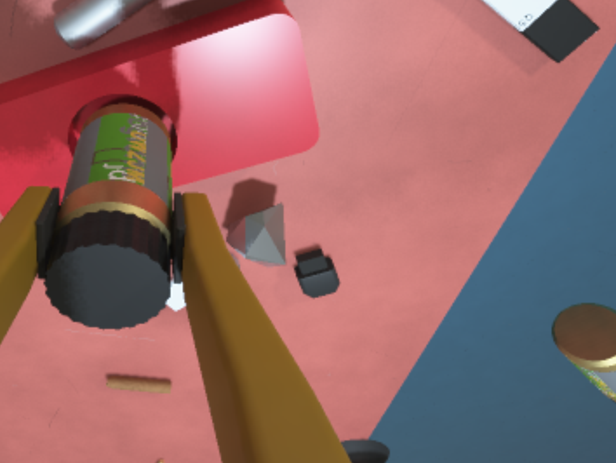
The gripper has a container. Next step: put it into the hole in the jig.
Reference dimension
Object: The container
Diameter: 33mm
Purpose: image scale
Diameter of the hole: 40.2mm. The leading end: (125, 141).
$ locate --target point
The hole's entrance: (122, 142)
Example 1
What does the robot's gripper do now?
It's lined up and straight, so push it straight in.
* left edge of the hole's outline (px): (67, 136)
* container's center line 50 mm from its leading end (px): (114, 237)
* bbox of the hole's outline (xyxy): [67, 93, 177, 186]
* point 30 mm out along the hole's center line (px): (116, 194)
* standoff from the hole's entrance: 0.1 mm
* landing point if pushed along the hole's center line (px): (125, 141)
